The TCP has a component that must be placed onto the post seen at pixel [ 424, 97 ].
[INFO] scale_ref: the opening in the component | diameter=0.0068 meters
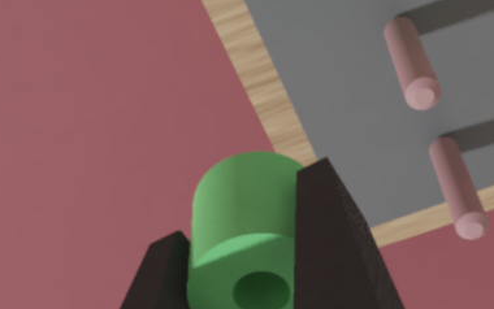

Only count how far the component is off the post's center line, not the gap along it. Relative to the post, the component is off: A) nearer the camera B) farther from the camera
A
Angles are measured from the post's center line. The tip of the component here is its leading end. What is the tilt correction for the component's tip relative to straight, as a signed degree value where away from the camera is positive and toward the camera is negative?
+3°
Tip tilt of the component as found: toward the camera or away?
As found, the tip is tilted 3° toward the camera.
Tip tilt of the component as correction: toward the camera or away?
As correction, the tip should be tilted 3° away from the camera.
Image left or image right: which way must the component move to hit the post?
Image right
